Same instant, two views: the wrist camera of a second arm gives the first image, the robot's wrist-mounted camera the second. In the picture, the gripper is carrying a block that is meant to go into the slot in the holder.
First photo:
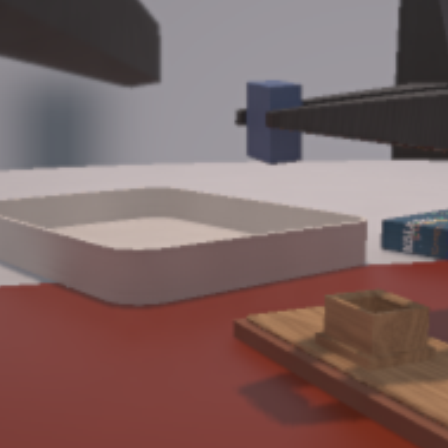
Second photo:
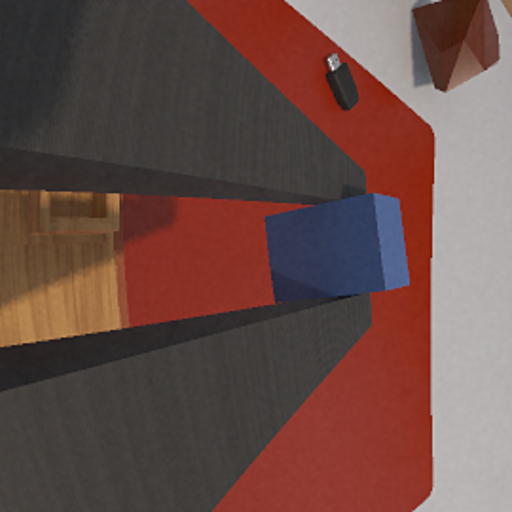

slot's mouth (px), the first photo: (376,301)
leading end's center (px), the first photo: (273,158)
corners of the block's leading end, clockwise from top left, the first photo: (247,156), (276,153), (301,161), (270,165)
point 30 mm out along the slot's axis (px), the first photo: (381,204)
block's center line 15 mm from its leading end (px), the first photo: (273,110)
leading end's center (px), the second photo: (285,258)
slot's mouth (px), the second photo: (82,169)
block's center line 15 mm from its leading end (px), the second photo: (351,248)
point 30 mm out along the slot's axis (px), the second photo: (141,141)
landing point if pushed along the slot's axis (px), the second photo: (170,263)
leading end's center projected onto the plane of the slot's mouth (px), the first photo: (270,294)
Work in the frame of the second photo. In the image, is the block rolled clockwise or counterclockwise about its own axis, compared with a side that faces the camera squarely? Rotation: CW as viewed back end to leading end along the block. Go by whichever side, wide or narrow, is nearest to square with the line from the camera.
clockwise
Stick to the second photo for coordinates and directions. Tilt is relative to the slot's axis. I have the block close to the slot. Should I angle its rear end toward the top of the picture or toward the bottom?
Bottom
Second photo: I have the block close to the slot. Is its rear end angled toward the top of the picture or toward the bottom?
Top
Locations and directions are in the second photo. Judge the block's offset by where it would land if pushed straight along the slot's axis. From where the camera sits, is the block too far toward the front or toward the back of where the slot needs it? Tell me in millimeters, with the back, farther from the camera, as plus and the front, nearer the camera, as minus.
+21 mm
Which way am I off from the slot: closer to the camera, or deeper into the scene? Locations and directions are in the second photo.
Deeper into the scene.
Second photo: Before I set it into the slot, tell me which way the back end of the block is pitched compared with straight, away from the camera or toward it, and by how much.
Away from the camera by 7°
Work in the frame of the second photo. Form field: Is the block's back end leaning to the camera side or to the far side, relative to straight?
The back end leans 7° to the far side.
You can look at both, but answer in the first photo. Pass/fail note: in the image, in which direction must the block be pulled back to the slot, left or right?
Right
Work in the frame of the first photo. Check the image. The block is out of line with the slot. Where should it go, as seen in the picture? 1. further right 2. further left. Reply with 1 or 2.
1
